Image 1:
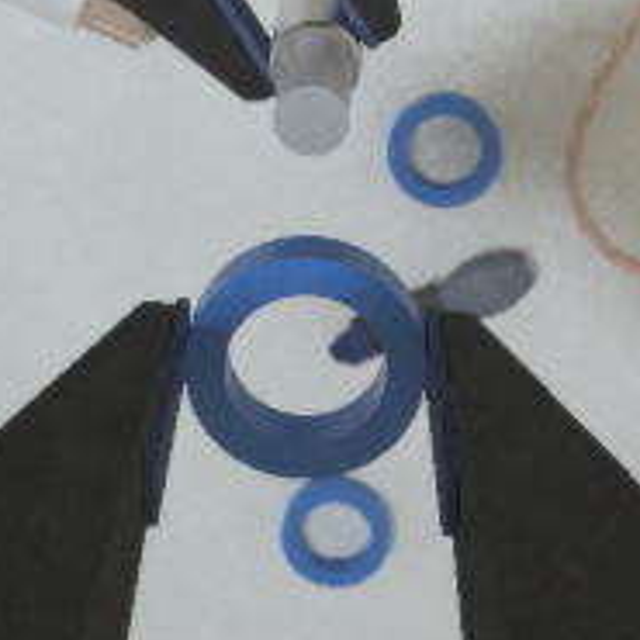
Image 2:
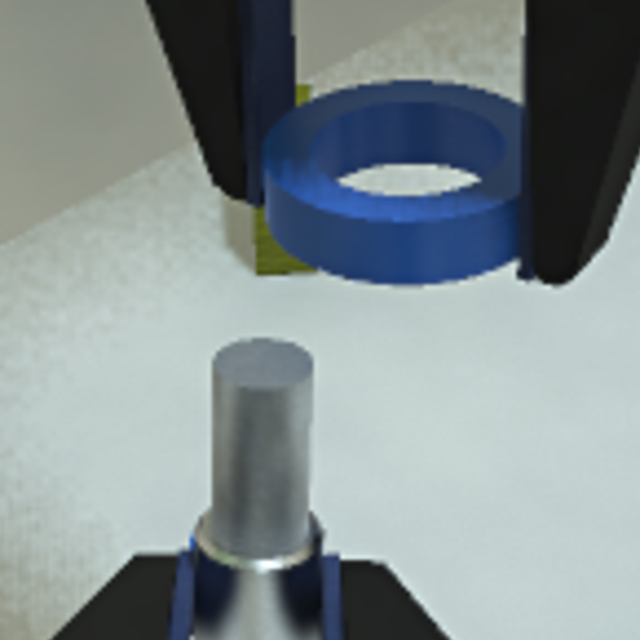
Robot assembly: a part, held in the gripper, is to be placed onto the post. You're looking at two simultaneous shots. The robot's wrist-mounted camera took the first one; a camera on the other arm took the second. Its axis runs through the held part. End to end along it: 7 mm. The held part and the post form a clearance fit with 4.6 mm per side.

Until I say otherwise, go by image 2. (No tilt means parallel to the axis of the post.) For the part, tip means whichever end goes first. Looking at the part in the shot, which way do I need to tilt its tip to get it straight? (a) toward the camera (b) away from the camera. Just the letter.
a
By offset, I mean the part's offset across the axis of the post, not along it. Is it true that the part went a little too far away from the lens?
Yes
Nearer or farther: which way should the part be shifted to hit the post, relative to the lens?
Nearer
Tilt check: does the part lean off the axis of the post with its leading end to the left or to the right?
Right
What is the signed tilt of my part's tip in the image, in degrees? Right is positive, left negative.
3.8°
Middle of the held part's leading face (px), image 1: (306,343)
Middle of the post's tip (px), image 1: (311,121)
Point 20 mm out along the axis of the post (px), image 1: (305,206)
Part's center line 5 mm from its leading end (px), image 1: (305,364)
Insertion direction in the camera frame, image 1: [0.01, -0.35, 0.94]
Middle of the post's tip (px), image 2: (263,363)
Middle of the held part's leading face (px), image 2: (408,210)
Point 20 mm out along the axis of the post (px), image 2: (268,140)
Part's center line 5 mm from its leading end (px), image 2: (408,162)
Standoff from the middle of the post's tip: 3.8 mm
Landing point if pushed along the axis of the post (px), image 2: (406,247)
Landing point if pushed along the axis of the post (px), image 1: (307,325)
